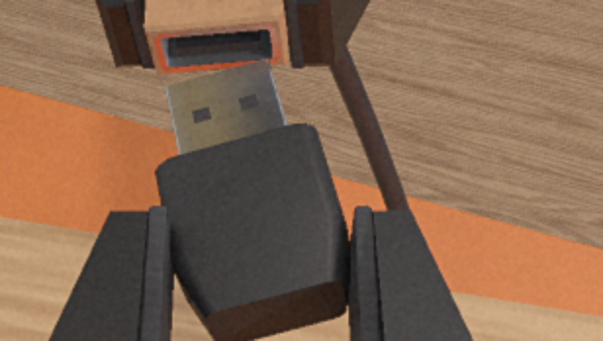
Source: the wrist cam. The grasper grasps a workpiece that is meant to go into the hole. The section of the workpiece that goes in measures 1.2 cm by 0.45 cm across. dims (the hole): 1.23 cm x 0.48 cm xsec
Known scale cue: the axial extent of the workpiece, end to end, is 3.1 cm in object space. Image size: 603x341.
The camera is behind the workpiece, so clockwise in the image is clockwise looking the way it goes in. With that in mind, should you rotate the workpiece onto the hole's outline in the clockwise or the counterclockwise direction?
Rotate it in the clockwise direction.
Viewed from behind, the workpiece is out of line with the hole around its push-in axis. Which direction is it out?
Counterclockwise
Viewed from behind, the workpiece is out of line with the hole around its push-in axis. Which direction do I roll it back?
Clockwise
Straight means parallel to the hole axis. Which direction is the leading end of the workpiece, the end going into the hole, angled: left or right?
left
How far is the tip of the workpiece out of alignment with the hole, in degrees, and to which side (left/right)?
11 degrees, left
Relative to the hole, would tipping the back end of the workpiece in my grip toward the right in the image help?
No
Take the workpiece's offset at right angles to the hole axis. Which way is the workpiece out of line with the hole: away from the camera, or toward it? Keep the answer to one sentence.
It is out of line away from the camera.
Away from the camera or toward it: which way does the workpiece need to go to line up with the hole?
toward
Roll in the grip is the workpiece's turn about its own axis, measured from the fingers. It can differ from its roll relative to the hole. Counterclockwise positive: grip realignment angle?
-10°
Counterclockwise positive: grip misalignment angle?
+10°
